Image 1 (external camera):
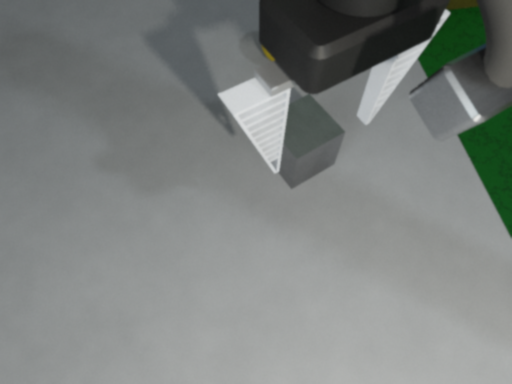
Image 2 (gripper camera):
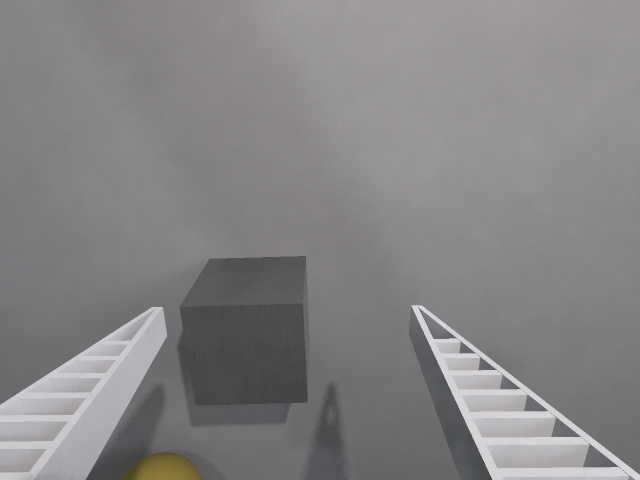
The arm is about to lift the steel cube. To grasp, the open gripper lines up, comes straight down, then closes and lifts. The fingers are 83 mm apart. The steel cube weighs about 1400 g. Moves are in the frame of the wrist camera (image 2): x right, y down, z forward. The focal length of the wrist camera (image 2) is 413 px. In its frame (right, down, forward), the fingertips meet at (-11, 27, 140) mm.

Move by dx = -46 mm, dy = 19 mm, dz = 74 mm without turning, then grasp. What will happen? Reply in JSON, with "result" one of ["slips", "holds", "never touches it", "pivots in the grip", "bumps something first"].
{"result": "bumps something first"}
